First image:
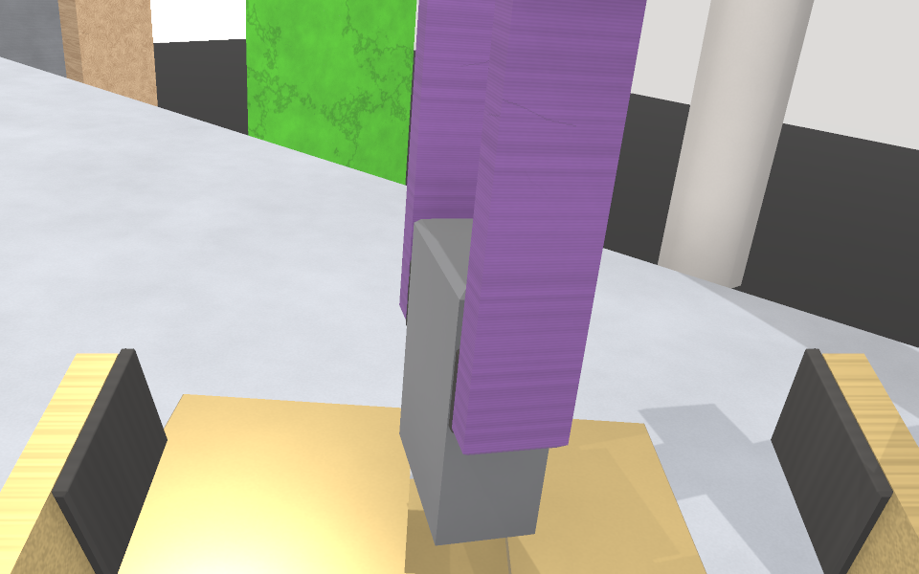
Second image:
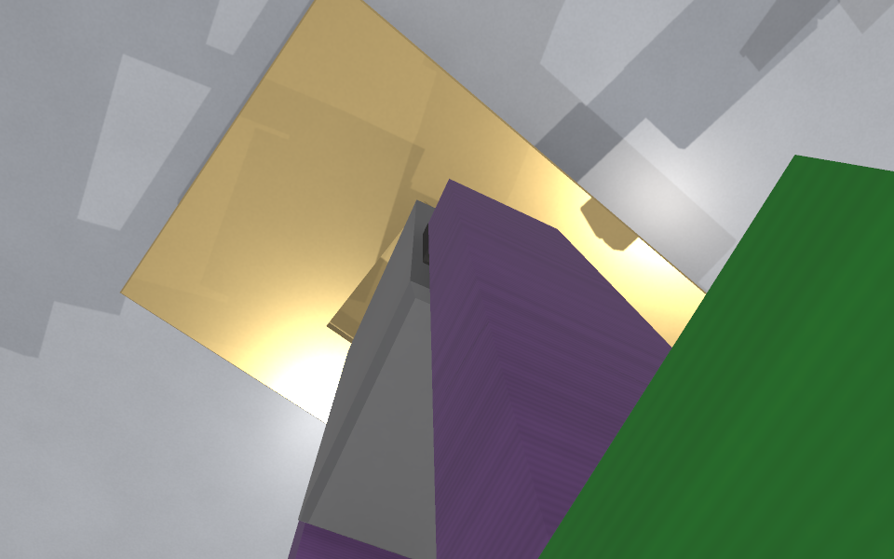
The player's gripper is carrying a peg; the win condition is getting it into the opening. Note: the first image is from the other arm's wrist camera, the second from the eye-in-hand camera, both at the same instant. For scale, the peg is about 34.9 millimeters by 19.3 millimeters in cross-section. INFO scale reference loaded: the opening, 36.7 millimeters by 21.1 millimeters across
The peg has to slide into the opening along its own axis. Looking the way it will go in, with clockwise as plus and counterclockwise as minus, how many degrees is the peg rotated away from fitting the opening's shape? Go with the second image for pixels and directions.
-14°

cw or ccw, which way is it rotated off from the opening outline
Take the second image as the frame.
ccw

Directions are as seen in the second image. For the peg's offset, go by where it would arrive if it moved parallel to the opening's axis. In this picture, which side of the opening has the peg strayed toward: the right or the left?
It has strayed toward the right.

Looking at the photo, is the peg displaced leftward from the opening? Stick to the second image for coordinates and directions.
No

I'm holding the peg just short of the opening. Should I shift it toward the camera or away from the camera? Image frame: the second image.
I should shift it away from the camera.

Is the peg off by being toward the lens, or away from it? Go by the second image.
Toward the lens, 3.7 mm.
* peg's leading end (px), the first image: (461, 484)
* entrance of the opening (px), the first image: (456, 512)
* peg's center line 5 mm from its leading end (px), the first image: (463, 464)
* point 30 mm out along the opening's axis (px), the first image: (469, 394)
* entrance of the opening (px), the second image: (411, 293)
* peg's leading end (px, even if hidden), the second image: (424, 294)
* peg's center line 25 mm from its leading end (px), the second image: (424, 346)
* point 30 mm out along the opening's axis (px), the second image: (407, 350)
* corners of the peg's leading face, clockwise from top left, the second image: (419, 206), (497, 241), (429, 374), (356, 345)
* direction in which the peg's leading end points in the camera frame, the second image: [-0.04, -0.31, 0.95]
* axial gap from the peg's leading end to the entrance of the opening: 11.2 mm
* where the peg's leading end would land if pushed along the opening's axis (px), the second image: (424, 277)
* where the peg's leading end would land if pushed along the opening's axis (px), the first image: (456, 527)
